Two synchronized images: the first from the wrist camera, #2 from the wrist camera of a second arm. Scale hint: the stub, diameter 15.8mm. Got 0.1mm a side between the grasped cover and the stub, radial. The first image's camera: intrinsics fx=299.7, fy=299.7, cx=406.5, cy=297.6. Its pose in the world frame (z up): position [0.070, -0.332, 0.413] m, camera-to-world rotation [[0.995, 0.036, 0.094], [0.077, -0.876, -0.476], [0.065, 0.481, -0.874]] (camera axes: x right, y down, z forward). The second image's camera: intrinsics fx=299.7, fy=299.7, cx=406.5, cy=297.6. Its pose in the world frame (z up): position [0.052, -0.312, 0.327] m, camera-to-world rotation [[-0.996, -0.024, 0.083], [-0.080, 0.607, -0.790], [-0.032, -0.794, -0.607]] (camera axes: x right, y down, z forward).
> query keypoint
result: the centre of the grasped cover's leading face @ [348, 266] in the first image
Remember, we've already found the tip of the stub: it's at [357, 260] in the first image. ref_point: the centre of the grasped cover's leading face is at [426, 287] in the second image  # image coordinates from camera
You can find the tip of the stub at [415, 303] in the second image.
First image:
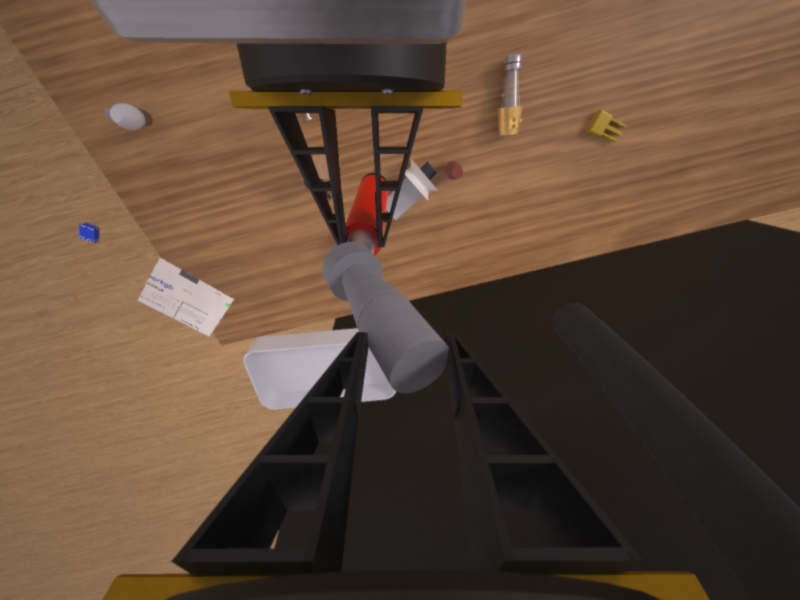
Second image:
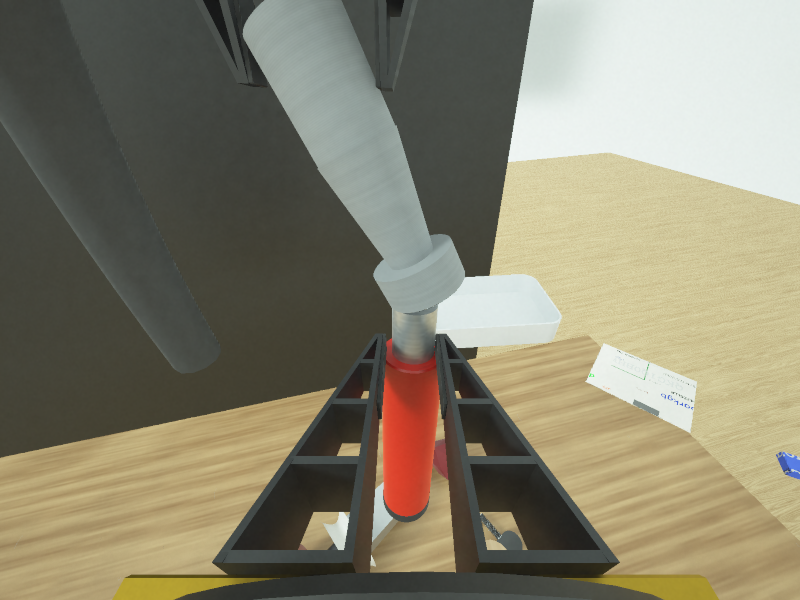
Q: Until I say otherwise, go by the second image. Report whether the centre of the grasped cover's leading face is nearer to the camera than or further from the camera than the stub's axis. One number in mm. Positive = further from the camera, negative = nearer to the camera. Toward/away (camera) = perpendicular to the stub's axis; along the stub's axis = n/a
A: 0.4
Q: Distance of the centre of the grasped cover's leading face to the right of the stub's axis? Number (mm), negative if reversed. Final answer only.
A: 3.6
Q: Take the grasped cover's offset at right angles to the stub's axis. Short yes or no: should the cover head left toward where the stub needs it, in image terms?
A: Yes
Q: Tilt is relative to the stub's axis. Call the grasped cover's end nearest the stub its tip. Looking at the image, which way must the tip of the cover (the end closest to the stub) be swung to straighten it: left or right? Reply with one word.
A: left
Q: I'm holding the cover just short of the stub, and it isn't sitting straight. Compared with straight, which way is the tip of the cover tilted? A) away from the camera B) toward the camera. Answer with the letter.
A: A
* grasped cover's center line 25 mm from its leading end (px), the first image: [366, 291]
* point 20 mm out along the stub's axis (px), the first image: [351, 282]
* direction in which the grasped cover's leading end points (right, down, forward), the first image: [-0.46, -0.53, 0.72]
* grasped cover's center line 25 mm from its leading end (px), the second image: [392, 219]
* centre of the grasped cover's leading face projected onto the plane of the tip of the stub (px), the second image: [425, 303]
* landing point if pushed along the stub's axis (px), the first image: [350, 260]
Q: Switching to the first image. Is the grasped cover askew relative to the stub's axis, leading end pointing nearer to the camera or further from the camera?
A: further
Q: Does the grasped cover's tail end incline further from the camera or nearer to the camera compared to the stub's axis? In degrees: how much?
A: 11° nearer
